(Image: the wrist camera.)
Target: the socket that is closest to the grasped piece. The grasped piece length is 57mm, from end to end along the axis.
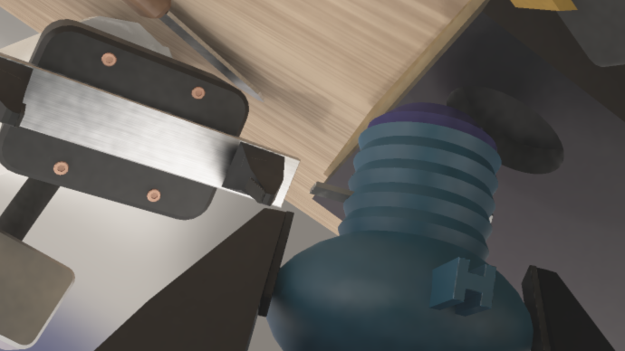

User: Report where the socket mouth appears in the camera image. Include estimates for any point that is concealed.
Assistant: [503, 131]

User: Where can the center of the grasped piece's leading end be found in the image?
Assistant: [435, 122]

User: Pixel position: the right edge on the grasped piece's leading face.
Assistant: [476, 132]

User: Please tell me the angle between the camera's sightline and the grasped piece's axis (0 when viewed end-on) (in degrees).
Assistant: 65 deg

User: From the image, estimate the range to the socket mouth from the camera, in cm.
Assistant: 13.5 cm

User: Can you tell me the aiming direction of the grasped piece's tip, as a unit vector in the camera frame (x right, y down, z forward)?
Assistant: [0.15, -0.88, 0.45]

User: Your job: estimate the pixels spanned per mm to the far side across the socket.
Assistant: 2.7

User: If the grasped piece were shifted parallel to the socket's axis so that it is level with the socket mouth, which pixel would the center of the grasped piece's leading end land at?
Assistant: [450, 100]

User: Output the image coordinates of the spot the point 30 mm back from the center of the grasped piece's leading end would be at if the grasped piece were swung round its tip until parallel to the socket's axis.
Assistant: [341, 260]

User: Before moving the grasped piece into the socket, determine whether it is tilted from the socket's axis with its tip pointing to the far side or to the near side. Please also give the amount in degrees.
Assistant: Near side, 1 deg

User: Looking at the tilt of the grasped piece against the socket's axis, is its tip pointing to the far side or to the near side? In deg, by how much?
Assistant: Near side, 1 deg

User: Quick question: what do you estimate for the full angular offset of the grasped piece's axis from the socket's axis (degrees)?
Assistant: 22 deg
